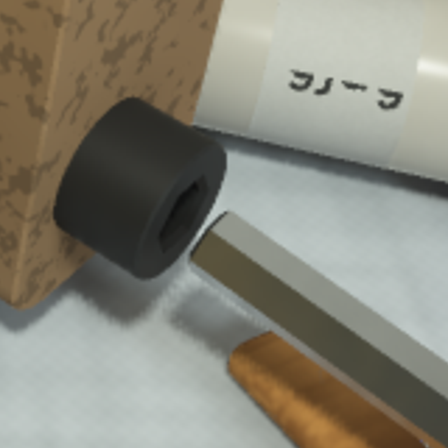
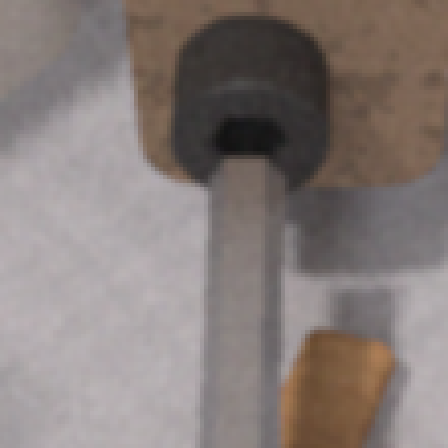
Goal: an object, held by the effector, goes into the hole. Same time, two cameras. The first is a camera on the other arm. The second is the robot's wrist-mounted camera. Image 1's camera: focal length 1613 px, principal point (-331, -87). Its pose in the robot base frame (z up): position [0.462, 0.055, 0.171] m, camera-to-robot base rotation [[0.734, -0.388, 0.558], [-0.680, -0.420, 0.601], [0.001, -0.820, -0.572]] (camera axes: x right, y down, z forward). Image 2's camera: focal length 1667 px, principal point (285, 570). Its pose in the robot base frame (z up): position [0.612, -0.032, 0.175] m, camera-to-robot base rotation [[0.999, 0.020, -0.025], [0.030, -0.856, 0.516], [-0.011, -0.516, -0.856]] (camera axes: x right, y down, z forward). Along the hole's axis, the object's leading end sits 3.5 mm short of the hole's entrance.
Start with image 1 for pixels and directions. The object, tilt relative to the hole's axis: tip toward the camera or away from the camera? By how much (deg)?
Toward, 5°
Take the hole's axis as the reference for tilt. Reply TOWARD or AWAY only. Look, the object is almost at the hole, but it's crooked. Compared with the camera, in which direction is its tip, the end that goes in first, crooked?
TOWARD
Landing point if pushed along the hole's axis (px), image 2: (248, 154)
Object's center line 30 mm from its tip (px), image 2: (240, 393)
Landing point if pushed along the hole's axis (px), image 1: (181, 222)
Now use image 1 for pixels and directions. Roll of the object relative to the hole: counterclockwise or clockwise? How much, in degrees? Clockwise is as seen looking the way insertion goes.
0°
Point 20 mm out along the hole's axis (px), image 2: (243, 273)
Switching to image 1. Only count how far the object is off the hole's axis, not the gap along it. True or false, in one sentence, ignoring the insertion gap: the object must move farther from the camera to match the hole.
False, it must not move farther from the camera.
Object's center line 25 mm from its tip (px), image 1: (397, 374)
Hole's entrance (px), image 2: (249, 145)
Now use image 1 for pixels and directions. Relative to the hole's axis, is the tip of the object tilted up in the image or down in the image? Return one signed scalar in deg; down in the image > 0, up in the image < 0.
-5
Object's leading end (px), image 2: (247, 175)
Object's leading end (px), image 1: (206, 238)
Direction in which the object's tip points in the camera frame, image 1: [-0.68, -0.51, 0.52]
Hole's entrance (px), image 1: (183, 214)
